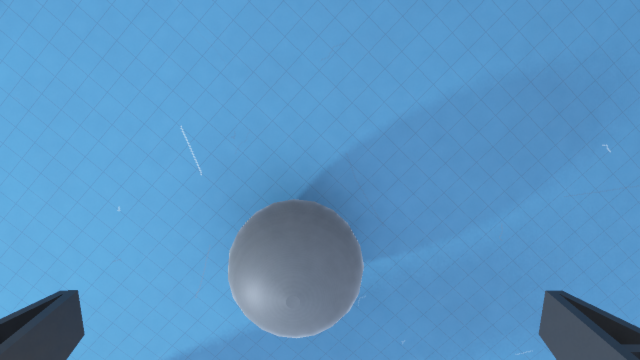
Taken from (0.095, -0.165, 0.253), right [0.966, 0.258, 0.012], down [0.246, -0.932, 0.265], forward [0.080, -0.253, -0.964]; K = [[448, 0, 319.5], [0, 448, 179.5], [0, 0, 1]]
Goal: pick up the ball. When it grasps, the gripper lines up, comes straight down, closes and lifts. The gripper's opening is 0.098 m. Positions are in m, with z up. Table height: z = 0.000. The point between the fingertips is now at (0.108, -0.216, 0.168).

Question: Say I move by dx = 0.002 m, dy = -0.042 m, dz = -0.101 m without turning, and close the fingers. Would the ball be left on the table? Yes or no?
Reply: Yes

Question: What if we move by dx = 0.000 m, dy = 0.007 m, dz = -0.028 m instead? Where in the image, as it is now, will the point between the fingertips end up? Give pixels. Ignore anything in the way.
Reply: (320, 231)

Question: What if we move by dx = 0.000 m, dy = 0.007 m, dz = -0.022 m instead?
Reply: (320, 241)
